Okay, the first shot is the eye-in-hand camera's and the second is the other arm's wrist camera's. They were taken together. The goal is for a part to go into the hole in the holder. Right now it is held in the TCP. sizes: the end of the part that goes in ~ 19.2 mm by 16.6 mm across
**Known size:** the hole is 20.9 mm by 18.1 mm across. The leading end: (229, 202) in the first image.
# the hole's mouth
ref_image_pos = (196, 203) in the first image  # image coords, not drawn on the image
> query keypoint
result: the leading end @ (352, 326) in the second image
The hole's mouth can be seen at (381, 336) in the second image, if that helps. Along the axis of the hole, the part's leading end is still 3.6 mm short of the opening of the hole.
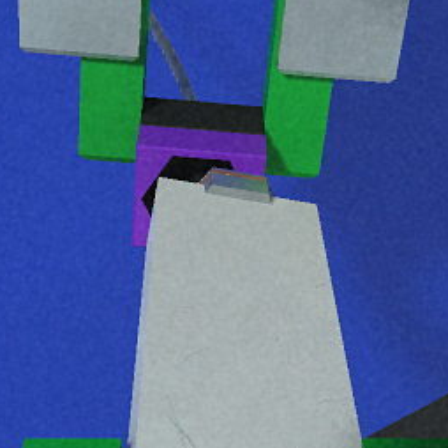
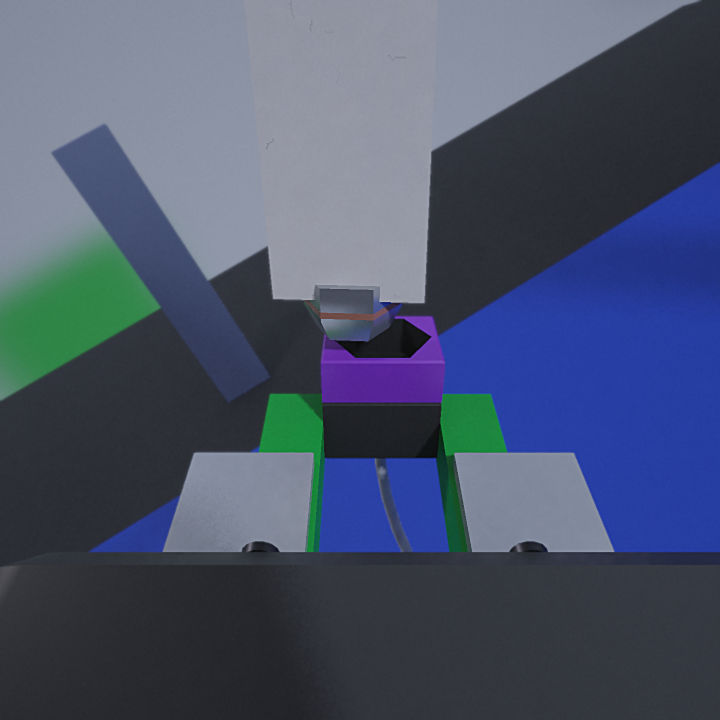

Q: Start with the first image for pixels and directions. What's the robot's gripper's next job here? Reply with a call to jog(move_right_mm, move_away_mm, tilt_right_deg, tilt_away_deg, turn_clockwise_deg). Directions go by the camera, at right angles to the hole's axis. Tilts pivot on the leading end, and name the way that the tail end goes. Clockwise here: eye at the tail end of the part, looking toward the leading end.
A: jog(-6.0, 2.2, -1, 0, -6)
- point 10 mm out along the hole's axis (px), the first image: (195, 229)
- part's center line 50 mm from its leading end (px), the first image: (236, 367)
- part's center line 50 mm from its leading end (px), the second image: (346, 35)
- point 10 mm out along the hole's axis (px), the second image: (382, 291)
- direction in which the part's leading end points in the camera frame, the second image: [0.01, 0.87, 0.49]
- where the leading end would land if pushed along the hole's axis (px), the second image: (352, 342)
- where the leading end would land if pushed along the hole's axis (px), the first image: (229, 193)
